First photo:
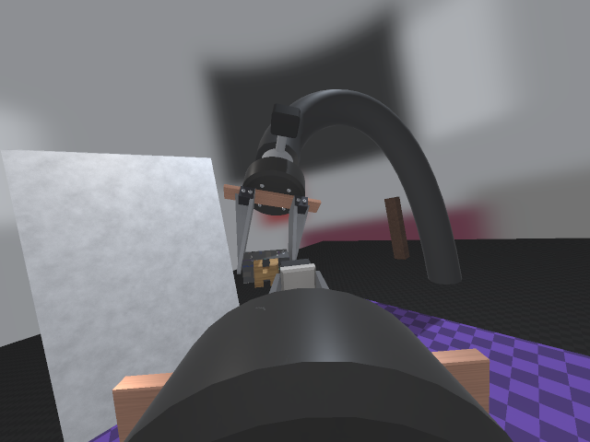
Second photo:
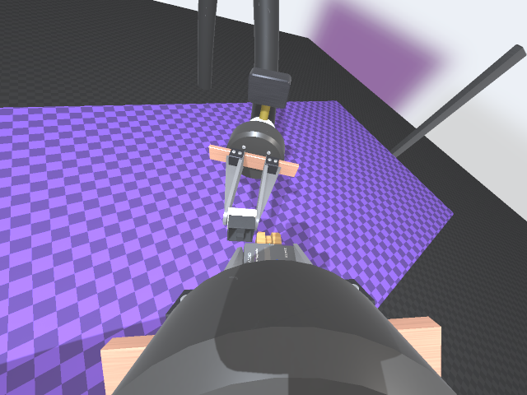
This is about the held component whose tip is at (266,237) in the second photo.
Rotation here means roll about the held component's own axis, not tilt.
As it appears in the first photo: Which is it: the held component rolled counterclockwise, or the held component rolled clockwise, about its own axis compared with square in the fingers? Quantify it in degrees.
counterclockwise, 11.2 degrees

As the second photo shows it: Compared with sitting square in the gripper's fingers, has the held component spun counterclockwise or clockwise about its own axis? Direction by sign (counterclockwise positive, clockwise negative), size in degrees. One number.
-11.2

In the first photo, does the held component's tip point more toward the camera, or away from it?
toward

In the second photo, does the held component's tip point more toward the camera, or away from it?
away

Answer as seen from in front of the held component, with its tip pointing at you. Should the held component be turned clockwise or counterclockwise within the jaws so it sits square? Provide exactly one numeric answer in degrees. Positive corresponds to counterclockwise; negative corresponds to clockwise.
-11.2

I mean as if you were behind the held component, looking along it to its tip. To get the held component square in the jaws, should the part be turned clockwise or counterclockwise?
counterclockwise
